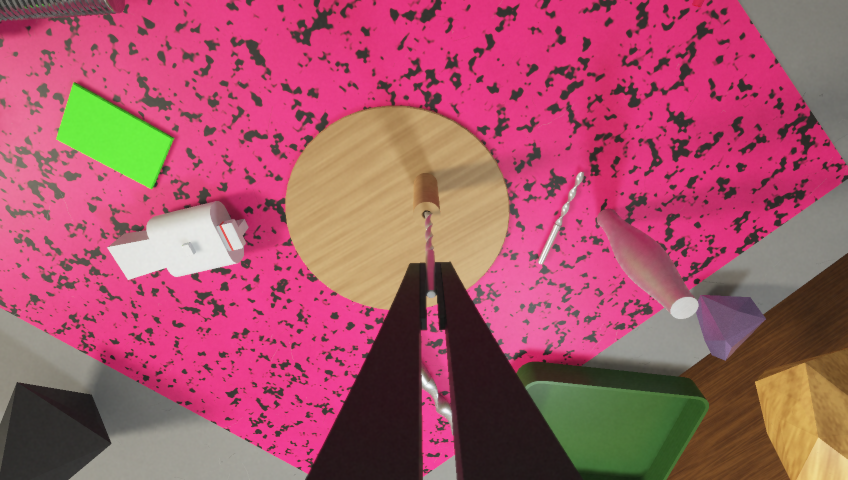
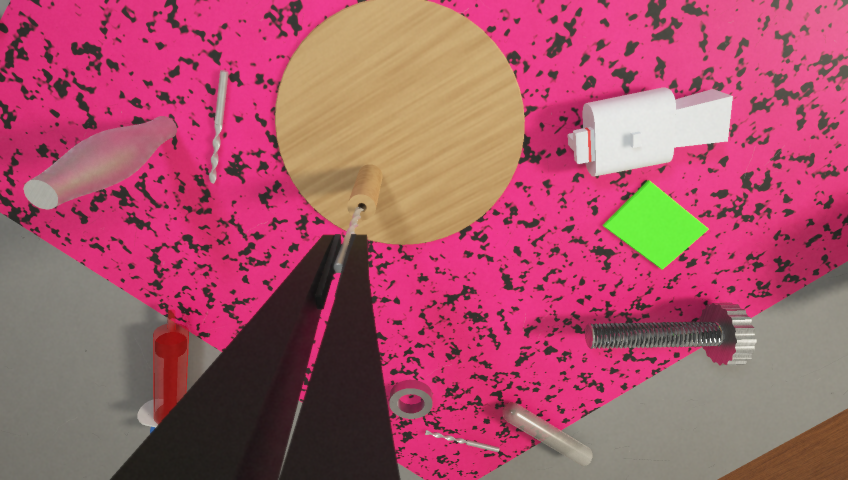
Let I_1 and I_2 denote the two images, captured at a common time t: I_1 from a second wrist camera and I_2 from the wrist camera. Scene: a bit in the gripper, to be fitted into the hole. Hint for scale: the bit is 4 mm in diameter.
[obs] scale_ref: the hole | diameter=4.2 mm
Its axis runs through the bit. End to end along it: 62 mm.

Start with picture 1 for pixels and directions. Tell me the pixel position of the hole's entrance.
[426, 214]
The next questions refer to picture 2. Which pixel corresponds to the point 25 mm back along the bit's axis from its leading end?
[352, 229]
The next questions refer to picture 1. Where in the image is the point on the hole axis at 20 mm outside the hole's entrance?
[427, 233]
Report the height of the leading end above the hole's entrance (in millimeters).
0.2
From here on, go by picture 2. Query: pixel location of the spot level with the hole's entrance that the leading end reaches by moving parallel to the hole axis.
[359, 208]
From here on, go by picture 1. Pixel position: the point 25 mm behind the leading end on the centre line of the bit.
[429, 241]
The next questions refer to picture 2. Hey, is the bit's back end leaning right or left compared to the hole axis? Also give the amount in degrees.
1 degree left
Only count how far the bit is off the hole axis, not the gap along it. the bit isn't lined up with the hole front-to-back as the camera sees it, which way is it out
back, away from the camera
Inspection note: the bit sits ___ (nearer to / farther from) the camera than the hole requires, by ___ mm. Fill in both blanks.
Farther from, 1.0 mm
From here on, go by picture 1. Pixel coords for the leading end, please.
[428, 213]
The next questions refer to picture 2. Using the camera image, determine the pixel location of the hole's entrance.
[361, 207]
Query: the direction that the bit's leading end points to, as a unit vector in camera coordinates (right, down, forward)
[-0.01, -0.40, 0.92]
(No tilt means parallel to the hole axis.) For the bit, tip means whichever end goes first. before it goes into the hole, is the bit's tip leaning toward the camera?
no
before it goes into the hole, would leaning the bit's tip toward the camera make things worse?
no
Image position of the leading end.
[359, 209]
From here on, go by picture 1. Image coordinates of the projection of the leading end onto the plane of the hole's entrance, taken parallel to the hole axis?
[428, 213]
